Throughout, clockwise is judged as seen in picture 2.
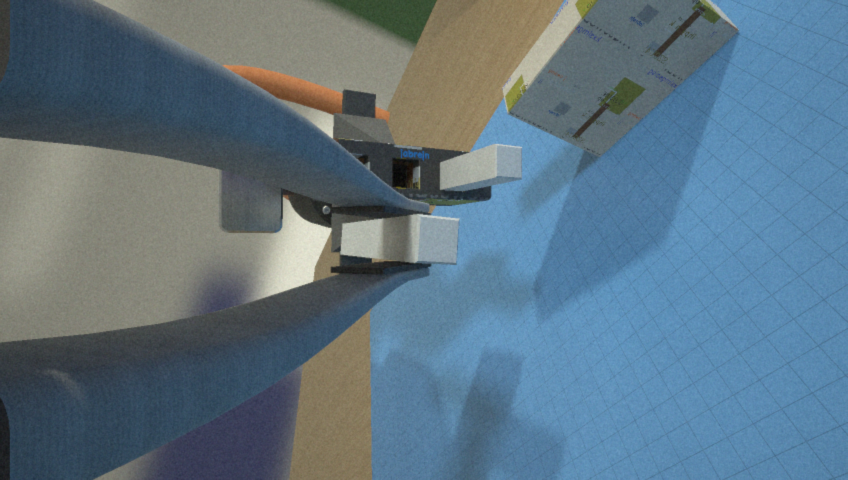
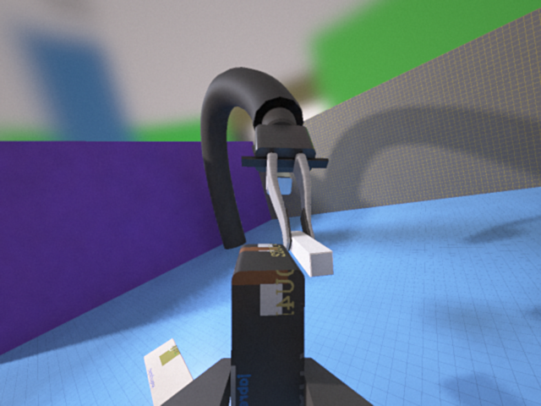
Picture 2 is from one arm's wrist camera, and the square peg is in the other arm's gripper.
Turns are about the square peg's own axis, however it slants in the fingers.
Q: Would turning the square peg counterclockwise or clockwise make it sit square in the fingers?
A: clockwise
